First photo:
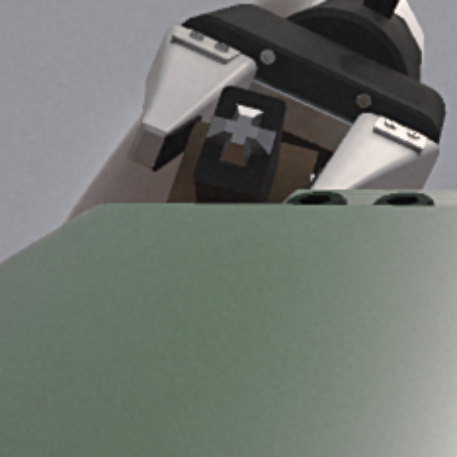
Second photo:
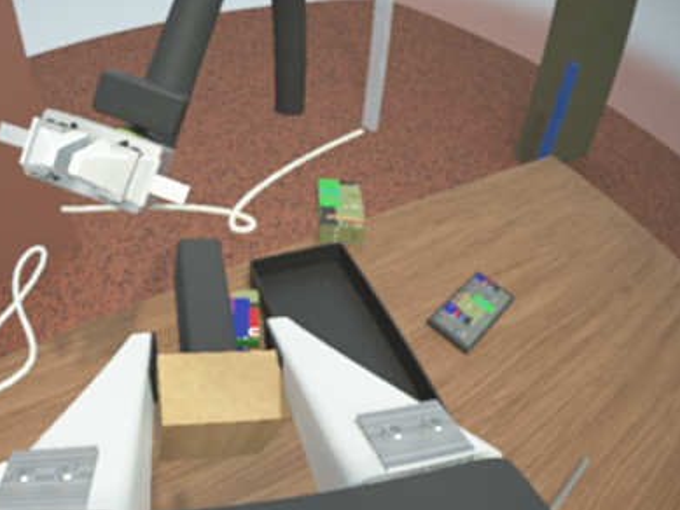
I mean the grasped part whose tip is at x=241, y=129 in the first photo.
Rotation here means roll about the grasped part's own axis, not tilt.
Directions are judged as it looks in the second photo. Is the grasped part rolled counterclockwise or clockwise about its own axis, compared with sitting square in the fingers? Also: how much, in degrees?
Clockwise, 10.1°

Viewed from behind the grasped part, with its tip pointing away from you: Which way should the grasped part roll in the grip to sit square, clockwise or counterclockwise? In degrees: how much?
Counterclockwise, 10.1°

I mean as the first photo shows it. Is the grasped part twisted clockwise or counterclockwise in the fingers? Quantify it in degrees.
Counterclockwise, 10.1°

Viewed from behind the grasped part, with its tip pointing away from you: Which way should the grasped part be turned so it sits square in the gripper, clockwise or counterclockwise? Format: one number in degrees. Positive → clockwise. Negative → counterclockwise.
-10.1
